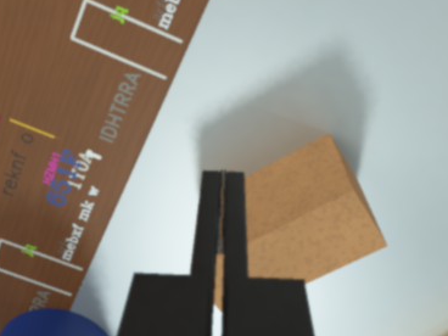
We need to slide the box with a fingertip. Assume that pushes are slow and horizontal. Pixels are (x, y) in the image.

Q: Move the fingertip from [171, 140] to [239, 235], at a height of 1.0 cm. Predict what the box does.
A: It slides, and turns counterclockwise by about 45° (seen from above).
